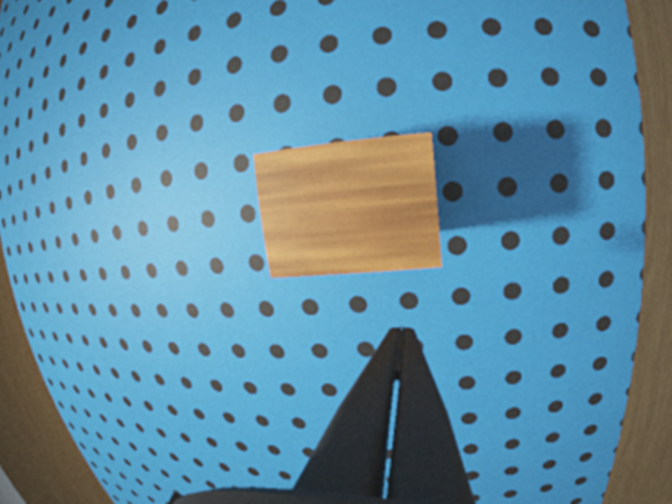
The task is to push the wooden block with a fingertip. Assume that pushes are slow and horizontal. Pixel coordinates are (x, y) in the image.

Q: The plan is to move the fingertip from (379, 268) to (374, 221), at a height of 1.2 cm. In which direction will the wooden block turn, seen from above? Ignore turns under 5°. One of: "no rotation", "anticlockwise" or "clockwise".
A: no rotation
